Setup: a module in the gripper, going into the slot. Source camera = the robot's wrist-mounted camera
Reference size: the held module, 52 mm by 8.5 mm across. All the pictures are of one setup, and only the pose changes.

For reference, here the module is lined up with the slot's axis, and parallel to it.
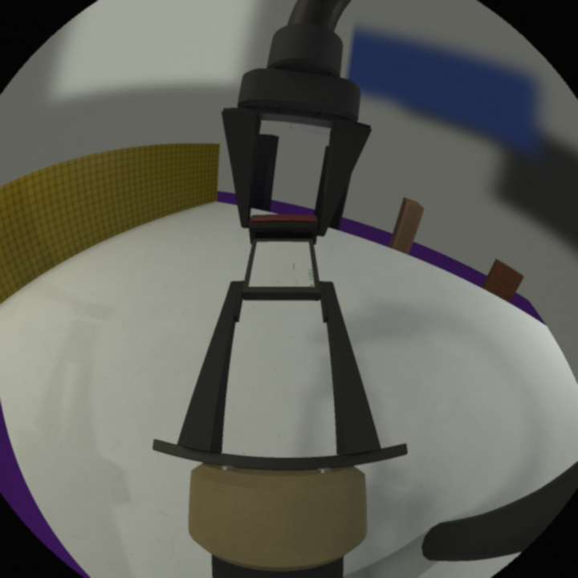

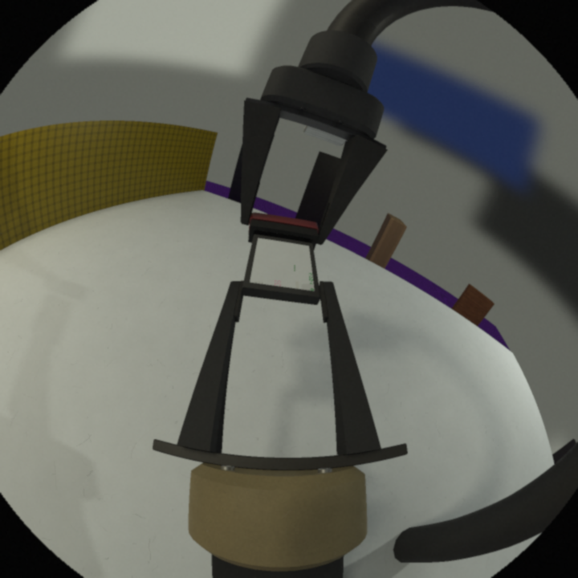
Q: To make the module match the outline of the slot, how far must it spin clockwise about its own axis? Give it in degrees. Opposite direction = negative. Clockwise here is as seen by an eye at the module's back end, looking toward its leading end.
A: 0.0
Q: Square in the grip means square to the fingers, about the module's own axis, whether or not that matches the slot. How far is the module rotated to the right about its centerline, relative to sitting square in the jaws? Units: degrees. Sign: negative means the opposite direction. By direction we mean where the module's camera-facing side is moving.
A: +10.7
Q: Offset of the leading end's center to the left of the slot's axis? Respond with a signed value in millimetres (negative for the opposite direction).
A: 0.0
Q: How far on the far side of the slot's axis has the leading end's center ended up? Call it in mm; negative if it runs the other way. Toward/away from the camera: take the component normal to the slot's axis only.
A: -0.4
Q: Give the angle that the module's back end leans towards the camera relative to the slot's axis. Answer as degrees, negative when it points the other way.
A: +0.1
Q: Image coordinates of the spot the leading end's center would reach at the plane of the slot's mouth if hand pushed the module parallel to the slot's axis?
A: [283, 238]
